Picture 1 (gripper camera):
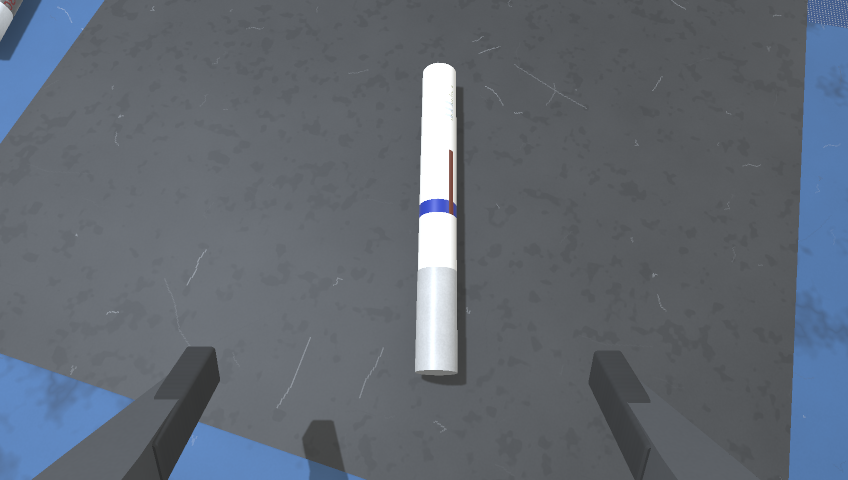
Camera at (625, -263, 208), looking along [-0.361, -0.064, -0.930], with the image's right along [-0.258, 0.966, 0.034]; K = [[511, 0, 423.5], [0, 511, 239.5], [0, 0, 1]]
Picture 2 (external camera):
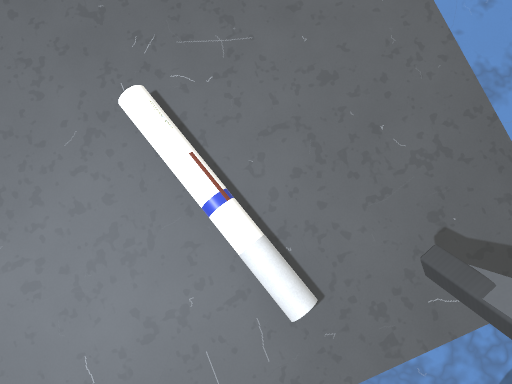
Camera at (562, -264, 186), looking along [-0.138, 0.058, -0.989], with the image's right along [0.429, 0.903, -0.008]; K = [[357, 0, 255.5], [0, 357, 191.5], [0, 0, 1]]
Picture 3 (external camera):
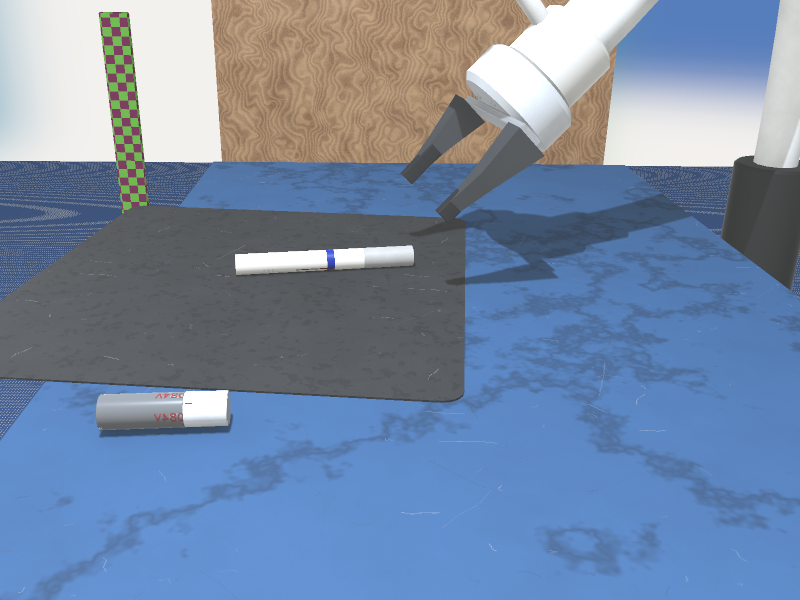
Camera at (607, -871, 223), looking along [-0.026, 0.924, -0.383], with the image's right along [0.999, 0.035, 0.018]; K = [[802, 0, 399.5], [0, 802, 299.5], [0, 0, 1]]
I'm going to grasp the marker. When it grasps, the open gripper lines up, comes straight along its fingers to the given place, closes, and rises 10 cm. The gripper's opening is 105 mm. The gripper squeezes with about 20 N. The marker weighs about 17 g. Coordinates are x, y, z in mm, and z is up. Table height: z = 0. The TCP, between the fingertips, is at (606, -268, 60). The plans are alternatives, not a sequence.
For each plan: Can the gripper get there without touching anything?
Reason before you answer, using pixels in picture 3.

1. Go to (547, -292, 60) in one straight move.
Path of the gripper's tip: (422, 196) to (343, 202)
Height above the table: 60 mm to 60 mm
Nothing is in the way.
Answer: Yes

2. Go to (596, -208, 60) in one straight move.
Path of the gripper's tip: (422, 196) to (412, 177)
Height above the table: 60 mm to 60 mm
Nothing is in the way.
Answer: Yes
